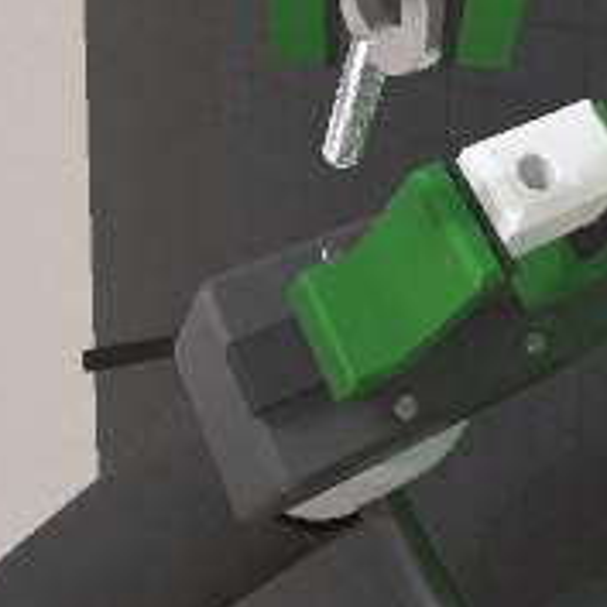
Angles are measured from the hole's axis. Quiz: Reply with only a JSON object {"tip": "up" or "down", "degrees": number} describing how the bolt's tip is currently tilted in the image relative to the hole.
{"tip": "down", "degrees": 11}
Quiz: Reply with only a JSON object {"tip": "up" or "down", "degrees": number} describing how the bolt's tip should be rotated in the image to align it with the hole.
{"tip": "up", "degrees": 11}
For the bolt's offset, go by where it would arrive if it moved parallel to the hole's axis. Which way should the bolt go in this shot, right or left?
It should go right.
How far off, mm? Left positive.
33 mm
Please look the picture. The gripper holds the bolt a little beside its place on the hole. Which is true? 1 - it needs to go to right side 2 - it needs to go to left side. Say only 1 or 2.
1
